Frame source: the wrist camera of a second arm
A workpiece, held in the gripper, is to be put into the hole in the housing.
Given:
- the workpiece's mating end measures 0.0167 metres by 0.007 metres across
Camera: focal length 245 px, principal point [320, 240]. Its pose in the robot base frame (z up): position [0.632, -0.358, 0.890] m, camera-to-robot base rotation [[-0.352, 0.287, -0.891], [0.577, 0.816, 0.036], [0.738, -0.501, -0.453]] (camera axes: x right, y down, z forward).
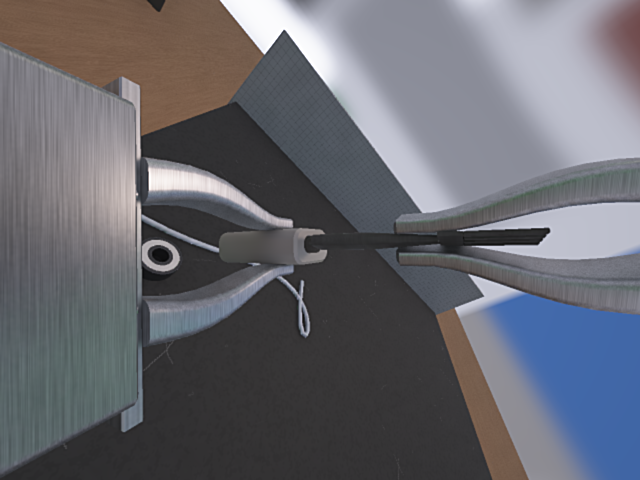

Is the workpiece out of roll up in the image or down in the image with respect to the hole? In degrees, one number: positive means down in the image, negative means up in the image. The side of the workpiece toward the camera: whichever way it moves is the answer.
-16
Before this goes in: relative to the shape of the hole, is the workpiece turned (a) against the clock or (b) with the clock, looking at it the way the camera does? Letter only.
b
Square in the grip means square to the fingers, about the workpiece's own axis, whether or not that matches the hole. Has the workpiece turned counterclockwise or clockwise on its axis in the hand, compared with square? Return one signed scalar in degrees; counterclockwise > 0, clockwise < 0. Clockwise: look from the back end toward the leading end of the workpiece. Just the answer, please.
-31
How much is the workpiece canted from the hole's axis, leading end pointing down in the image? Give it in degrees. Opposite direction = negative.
0
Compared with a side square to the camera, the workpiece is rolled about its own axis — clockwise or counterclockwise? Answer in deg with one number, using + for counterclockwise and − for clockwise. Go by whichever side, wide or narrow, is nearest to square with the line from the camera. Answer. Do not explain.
-16
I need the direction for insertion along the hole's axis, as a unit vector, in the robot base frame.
[-0.15, -0.46, -0.88]
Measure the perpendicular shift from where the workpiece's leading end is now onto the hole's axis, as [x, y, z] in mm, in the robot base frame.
[-3.6, 2.2, -0.5]
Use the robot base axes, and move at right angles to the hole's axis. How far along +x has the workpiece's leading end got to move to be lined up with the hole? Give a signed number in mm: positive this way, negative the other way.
-3.6
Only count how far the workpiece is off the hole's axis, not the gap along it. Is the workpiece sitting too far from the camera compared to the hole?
No
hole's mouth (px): [313, 244]
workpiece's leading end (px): [312, 242]
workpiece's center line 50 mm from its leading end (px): [392, 240]
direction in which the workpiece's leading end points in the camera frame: [-0.86, 0.03, 0.51]
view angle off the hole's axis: 58°
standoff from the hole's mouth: 2.4 mm
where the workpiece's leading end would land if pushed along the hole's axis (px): [309, 242]
